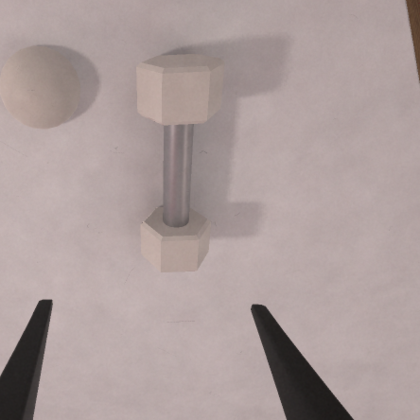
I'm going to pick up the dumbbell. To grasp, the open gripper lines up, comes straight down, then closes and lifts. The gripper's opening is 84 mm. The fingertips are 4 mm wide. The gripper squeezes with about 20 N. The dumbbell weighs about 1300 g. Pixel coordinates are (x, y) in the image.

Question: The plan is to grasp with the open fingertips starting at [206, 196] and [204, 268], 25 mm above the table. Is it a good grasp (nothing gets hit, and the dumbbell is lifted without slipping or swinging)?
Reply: No
